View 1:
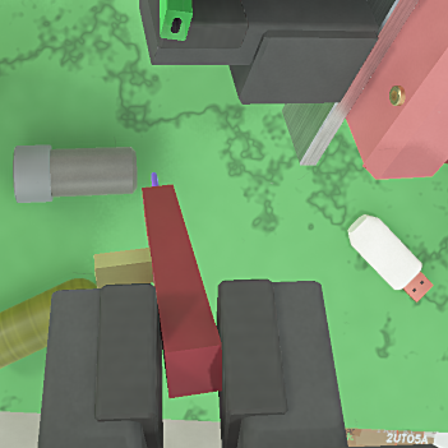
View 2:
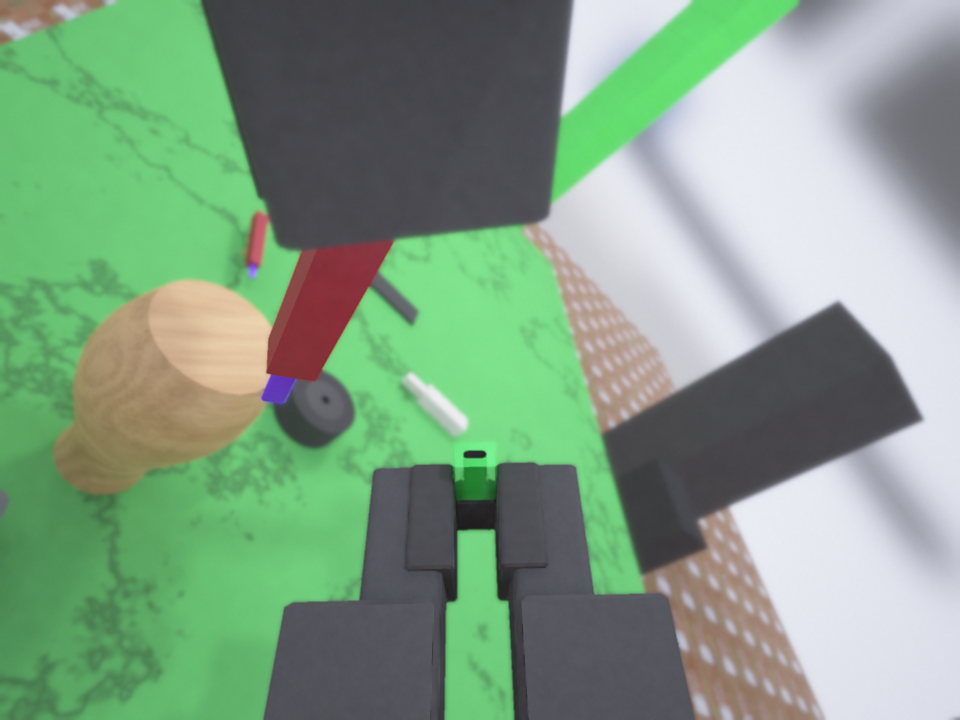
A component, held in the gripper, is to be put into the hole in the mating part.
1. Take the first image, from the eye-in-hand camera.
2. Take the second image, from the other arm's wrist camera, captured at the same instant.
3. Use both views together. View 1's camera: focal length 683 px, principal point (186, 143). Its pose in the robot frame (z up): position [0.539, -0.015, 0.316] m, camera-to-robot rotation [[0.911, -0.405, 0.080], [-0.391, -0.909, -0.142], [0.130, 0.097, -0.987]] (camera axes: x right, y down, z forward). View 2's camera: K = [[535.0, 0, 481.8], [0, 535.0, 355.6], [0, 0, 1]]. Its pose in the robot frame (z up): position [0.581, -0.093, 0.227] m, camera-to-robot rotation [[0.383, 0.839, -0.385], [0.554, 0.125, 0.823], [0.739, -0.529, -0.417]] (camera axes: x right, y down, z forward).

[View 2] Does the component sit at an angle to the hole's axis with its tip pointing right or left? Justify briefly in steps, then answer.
Tip at (273, 399)
30 mm back along its center line: (338, 259)
If it were straight, that would be at (205, 231)
The difference has a component of 124.5 px right
At about 8.59 px/mm, that's 124.5 / 8.59 = 14.5 mm
Its back end leans asin(14.5 / 30) = 29° that way, so its tip points left
=> Left
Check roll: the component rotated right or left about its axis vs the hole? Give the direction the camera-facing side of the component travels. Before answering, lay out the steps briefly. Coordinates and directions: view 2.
Across its tip, its midline runs from (260, 397) to (285, 401)
Matched to the hole, that would run from (261, 395) to (285, 403)
So it's rolled about 13° right
=> Right
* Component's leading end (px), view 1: (154, 179)
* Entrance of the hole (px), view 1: (176, 25)
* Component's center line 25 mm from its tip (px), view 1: (166, 237)
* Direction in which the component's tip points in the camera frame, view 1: [-0.14, -0.40, 0.91]
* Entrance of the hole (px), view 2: (474, 454)
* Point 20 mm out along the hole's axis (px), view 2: (473, 377)
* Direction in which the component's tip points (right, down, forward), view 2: [-0.50, 0.63, 0.59]
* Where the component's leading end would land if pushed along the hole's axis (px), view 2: (298, 461)
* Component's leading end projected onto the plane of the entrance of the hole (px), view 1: (154, 121)
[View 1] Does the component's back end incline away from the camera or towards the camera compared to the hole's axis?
Towards
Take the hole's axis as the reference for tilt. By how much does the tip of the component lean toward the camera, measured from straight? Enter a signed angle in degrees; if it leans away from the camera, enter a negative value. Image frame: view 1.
-30°
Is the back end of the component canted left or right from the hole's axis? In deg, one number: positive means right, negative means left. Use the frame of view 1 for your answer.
6
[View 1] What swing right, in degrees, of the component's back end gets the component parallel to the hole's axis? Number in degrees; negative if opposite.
-6
